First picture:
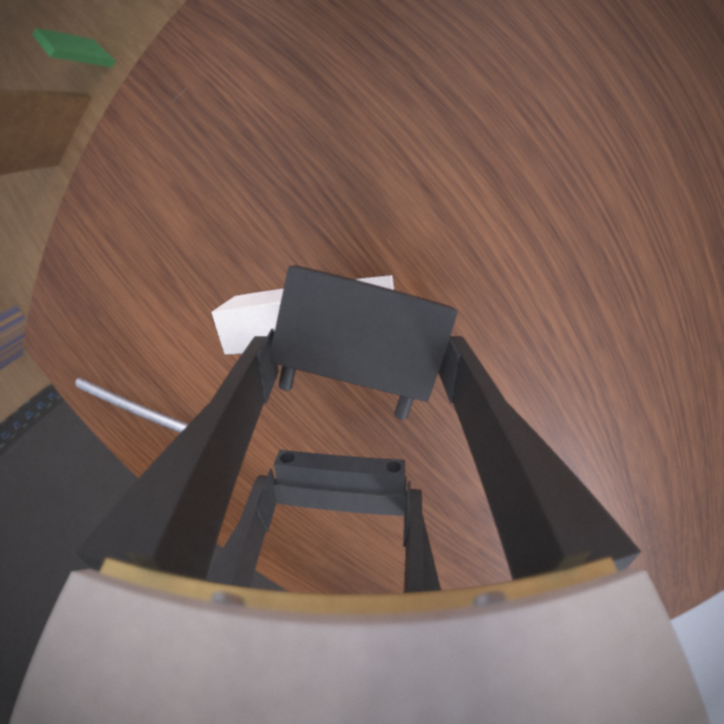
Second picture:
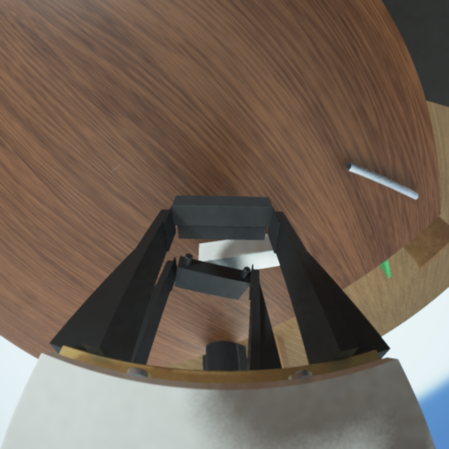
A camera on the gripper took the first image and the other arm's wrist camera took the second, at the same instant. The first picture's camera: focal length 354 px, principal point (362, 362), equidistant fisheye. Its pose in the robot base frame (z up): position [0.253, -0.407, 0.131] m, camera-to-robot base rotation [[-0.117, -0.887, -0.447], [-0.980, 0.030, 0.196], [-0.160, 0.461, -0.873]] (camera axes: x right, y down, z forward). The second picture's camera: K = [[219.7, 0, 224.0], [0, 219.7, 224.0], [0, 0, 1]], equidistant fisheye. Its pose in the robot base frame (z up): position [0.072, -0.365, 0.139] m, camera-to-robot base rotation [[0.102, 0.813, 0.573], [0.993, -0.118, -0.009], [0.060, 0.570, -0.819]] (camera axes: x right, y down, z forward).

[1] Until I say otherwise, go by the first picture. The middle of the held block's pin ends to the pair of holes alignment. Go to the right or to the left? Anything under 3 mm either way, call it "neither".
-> neither

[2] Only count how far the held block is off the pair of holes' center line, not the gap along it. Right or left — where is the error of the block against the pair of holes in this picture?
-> Right

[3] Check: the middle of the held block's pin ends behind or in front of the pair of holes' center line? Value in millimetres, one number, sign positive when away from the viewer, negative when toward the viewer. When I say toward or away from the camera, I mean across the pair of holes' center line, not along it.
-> 2.5

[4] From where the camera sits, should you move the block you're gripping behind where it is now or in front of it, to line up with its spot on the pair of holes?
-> In front
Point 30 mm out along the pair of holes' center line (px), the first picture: (336, 402)
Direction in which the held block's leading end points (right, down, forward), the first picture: [-0.25, 0.93, 0.28]
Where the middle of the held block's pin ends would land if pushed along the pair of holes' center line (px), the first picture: (344, 458)

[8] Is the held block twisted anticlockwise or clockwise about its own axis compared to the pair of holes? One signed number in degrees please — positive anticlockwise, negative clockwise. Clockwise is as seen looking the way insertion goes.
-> 4

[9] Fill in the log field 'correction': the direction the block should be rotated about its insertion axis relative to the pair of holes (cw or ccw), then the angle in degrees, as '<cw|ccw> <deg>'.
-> cw 4
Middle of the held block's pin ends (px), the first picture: (342, 403)
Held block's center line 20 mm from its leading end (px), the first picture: (356, 351)
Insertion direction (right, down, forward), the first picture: [-0.01, 0.88, 0.47]
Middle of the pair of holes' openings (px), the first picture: (339, 463)
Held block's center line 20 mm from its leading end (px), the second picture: (212, 276)
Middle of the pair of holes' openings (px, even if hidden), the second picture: (221, 234)
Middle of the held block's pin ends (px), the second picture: (218, 262)
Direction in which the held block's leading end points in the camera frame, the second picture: [0.25, -0.66, -0.71]

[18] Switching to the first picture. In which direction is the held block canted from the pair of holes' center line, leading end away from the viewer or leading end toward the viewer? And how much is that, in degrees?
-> Toward, 10 degrees

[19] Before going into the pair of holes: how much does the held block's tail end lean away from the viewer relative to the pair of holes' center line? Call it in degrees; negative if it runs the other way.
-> 10

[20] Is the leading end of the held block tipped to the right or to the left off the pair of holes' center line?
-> Left

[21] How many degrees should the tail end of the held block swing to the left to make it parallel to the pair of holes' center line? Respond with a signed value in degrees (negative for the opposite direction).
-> 15
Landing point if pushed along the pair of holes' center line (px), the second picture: (219, 232)
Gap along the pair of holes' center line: 27.7 mm

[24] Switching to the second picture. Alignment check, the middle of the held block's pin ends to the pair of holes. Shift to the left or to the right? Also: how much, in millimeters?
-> Right, 1.8 mm

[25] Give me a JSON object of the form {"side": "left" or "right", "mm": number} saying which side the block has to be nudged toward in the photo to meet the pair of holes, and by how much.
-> {"side": "right", "mm": 1.8}

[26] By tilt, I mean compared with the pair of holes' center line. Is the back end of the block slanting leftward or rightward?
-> It slants leftward.

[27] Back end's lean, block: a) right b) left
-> b

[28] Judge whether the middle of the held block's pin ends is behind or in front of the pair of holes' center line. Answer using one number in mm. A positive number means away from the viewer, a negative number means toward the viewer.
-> 2.9

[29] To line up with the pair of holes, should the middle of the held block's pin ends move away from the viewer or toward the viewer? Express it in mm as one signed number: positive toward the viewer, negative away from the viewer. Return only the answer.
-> 2.9
